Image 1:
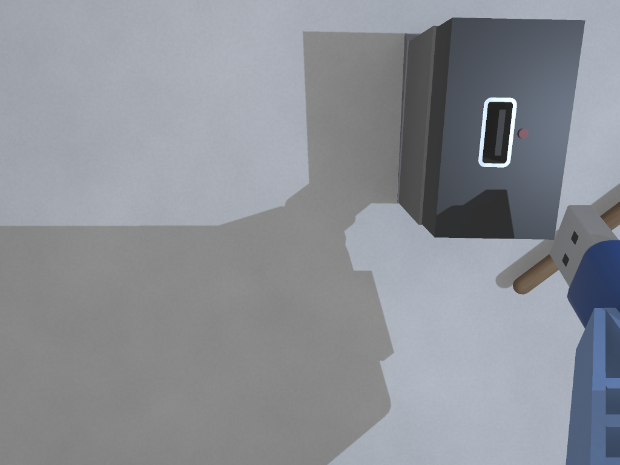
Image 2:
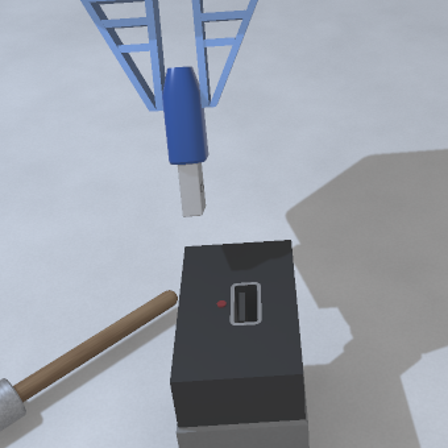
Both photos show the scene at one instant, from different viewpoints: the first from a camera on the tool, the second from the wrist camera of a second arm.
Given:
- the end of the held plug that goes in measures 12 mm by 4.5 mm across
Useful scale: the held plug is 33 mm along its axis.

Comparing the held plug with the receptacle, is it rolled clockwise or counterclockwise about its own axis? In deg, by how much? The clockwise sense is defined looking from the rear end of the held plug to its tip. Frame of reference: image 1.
1 deg counterclockwise
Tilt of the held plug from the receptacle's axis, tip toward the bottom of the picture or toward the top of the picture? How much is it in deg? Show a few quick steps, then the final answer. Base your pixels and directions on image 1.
Tip at (569, 230)
10 mm back along its center line: (593, 264)
If it were straight, that would be at (598, 243)
The difference has a component of 21.7 px toward the bottom of the picture
At about 5.78 px/mm, that's 21.7 / 5.78 = 3.8 mm
Its rear end leans asin(3.8 / 10) = 22° that way, so its tip points toward the top of the picture
Final answer: 22 deg up
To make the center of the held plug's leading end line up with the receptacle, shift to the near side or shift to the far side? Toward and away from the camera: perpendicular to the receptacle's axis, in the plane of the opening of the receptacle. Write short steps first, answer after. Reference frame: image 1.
Image 1: tip at (569, 230), receptacle at (497, 133)
Image 2: tip at (194, 211), receptacle at (245, 303)
Let g be the gap along the axis, d the offset away from image 1's camera, and s the offset downward in image 1
s ≈ 13.6 mm
In image 1 it looks 16.8 mm out along the axis: 0.35 g + 0.92 d - 0.16 s = 16.8
In image 2 it looks 22.2 mm out along the axis: 0.76 g + 0.23 d + 0.61 s = 22.2
Solving: g = 13.6 mm, d = 15.4 mm
Final answer: Near side
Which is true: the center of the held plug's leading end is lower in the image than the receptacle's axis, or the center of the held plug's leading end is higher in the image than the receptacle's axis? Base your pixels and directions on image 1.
Lower
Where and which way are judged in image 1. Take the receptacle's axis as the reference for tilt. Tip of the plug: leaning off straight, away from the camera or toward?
Toward
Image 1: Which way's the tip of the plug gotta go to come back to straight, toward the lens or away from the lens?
Away
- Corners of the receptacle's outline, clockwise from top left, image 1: (488, 101), (513, 102), (506, 163), (481, 163)
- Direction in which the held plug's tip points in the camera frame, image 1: [-0.01, -0.61, 0.79]
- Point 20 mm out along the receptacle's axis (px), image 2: (238, 230)
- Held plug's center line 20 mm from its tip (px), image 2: (186, 126)
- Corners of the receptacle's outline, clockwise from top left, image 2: (234, 285), (257, 284), (258, 321), (233, 323)
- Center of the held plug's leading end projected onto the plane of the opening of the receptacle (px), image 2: (201, 258)
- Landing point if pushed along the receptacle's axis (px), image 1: (538, 215)
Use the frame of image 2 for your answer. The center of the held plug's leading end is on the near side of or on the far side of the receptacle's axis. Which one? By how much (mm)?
18.4 mm to the far side
